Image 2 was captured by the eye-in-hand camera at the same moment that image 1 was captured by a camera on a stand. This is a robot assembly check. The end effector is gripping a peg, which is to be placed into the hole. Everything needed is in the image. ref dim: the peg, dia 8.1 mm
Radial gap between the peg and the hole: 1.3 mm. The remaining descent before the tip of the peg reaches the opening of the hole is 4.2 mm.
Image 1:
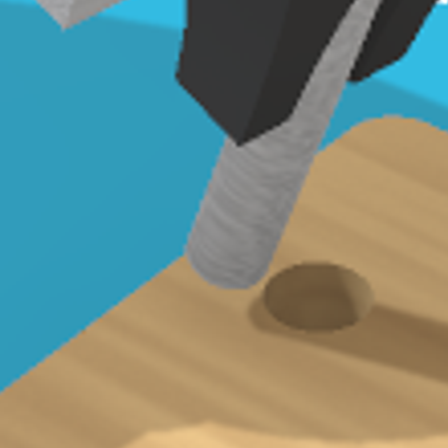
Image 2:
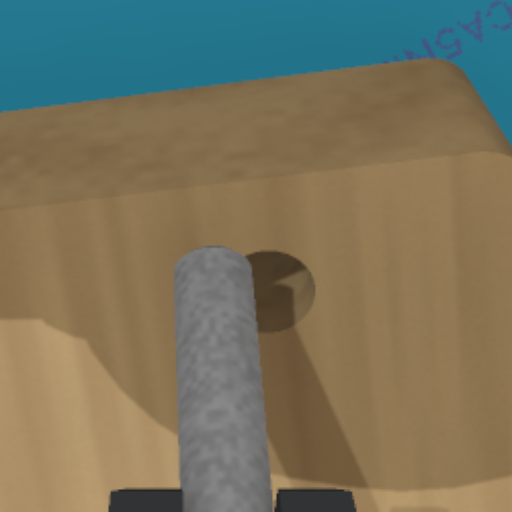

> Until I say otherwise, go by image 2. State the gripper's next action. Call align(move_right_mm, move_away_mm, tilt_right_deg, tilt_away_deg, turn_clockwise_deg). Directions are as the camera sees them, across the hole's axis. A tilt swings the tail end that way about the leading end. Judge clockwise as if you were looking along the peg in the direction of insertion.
align(5.4, 7.0, 2, -19, 0)
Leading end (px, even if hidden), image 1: [225, 261]
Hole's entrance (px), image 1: [318, 296]
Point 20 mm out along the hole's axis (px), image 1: [322, 126]
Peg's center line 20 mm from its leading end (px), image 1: [277, 129]
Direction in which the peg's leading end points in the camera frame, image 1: [-0.23, 0.56, 0.79]
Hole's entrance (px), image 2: [266, 292]
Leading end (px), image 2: [212, 264]
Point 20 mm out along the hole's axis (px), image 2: [287, 415]
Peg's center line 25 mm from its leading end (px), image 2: [226, 494]
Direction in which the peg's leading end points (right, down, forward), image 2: [0.00, -0.65, 0.76]
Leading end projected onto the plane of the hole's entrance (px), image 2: [210, 243]
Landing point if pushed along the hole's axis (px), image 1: [225, 295]
